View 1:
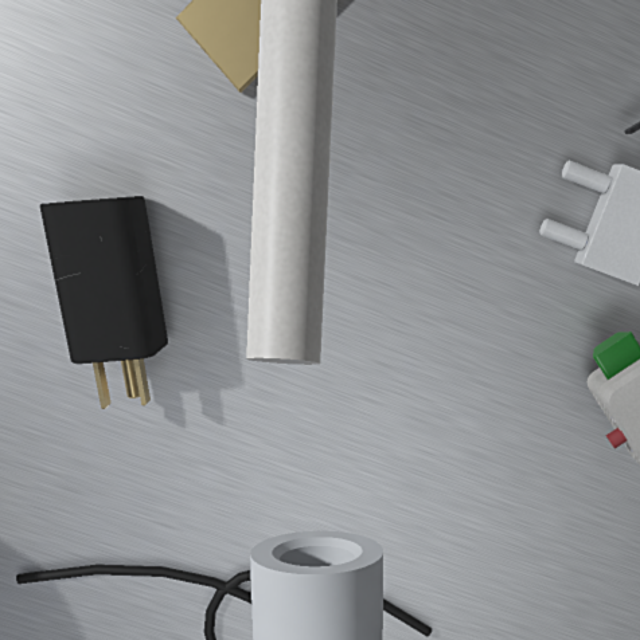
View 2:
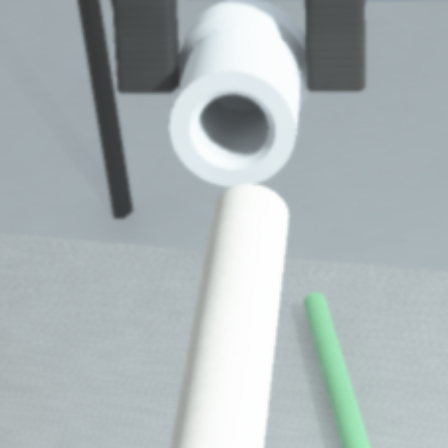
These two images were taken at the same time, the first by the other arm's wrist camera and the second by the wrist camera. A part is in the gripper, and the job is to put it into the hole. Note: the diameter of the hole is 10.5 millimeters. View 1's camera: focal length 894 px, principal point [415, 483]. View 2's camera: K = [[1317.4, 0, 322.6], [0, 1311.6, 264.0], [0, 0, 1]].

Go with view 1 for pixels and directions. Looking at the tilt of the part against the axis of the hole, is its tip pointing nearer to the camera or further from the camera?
nearer

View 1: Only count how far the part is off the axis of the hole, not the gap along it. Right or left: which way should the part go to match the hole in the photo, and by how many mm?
Right, 4.1 mm

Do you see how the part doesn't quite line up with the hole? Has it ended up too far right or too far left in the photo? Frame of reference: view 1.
It's ended up too far left.

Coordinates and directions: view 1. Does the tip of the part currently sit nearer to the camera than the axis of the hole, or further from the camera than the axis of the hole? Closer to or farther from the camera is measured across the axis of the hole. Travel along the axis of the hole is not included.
further
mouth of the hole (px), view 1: [317, 551]
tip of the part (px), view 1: [283, 361]
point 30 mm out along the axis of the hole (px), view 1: [314, 334]
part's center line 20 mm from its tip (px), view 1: [290, 208]
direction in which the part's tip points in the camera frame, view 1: [-0.05, 1.00, 0.06]
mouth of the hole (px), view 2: [232, 130]
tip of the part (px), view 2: [250, 214]
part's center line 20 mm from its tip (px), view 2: [234, 320]
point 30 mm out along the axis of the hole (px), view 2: [214, 223]
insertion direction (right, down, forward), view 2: [0.02, -0.48, 0.88]
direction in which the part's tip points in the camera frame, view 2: [0.05, -0.65, 0.76]
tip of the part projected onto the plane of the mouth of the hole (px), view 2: [261, 134]
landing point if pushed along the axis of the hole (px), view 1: [287, 548]

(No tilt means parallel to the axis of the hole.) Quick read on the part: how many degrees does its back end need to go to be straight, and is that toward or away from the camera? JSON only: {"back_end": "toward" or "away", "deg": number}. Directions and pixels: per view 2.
{"back_end": "toward", "deg": 12}

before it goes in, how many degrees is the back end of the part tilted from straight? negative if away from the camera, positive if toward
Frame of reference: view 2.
-12°
